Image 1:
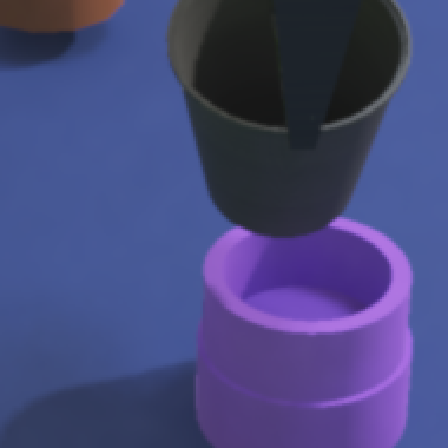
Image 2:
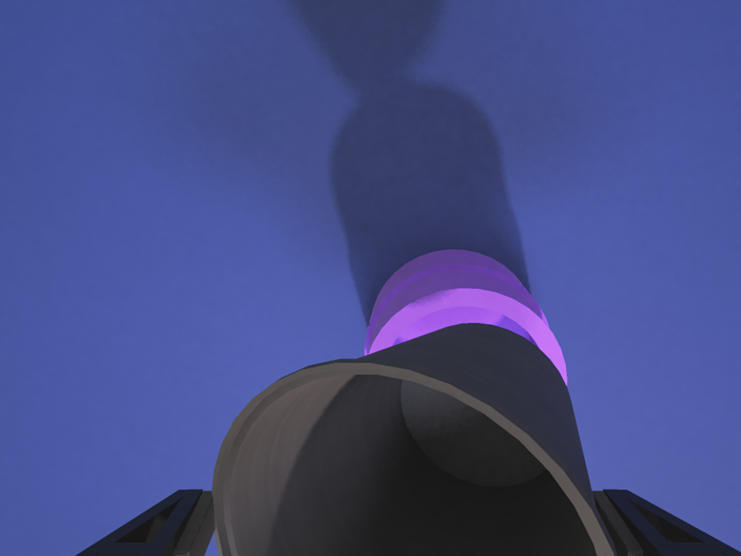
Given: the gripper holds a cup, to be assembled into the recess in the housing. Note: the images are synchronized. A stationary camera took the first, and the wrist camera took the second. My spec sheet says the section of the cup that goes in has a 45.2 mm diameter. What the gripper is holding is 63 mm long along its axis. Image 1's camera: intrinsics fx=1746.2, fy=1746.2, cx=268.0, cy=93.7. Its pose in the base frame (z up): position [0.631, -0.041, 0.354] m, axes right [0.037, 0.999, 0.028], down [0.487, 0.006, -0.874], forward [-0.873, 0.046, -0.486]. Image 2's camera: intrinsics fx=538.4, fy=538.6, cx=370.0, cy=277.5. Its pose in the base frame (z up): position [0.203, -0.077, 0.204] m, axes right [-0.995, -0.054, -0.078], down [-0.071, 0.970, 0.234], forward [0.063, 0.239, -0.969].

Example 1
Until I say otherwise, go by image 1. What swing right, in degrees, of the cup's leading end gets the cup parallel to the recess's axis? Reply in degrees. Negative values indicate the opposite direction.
1
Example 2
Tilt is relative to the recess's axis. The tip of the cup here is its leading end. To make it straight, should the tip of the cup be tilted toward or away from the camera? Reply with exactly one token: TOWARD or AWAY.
TOWARD
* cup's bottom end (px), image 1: [280, 178]
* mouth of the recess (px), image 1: [307, 270]
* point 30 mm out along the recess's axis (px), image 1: [311, 189]
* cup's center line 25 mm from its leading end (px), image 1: [283, 125]
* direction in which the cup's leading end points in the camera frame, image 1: [-0.03, 0.65, 0.75]
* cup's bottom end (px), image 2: [480, 407]
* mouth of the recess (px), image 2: [463, 385]
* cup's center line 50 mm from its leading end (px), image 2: [414, 522]
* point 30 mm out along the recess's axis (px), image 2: [473, 433]
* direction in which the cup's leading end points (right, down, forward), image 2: [0.41, -0.19, 0.89]
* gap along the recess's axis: 33.7 mm
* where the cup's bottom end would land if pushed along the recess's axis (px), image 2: [467, 357]
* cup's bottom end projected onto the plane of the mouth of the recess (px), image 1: [276, 269]
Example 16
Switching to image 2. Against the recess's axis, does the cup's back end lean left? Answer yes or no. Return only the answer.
yes
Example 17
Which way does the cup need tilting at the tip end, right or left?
Left
